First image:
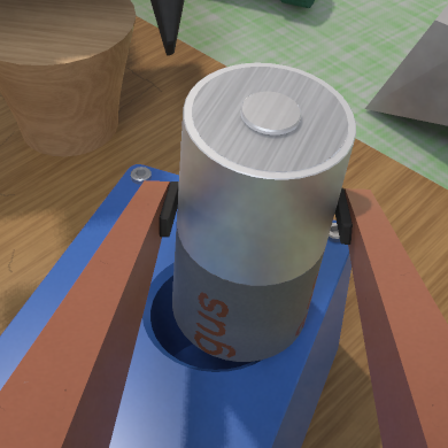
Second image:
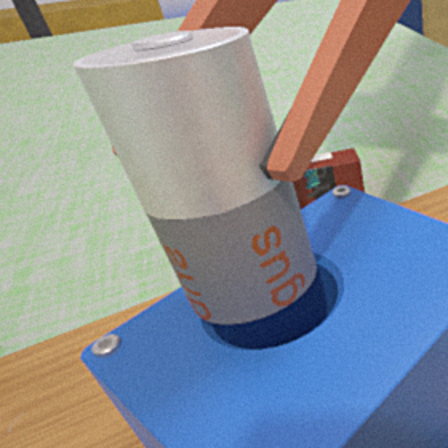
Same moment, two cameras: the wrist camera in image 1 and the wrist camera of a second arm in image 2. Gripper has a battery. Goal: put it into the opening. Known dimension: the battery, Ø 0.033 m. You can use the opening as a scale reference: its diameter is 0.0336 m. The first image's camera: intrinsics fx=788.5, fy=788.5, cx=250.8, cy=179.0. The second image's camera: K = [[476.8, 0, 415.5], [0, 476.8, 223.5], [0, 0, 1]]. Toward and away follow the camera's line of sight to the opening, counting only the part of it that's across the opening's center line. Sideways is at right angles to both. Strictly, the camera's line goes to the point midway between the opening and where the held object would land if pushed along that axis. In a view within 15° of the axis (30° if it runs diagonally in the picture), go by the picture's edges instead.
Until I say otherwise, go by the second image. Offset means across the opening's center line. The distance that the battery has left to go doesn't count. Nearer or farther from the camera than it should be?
farther
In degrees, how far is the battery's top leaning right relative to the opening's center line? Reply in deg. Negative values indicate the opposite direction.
-1.5
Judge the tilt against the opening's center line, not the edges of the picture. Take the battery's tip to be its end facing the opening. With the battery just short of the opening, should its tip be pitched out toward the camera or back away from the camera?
Back away from the camera
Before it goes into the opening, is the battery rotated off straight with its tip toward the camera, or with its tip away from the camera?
It's rotated with its tip toward the camera.
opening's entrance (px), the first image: x=218, y=307
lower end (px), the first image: x=239, y=303
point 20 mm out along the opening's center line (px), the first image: x=217, y=252
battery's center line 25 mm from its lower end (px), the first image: x=250, y=237
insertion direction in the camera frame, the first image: [-0.02, 0.73, 0.68]
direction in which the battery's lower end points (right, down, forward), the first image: [-0.11, 0.69, 0.71]
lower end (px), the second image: x=255, y=281
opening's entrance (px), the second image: x=274, y=294
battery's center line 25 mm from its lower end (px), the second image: x=224, y=199
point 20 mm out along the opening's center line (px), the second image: x=254, y=234
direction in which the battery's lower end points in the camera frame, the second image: [0.13, 0.85, 0.52]
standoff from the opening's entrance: 2.8 mm
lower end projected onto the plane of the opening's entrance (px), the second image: x=258, y=289
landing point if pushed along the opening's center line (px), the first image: x=239, y=310
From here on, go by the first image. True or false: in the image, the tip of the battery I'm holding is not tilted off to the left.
False
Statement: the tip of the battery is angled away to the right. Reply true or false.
false
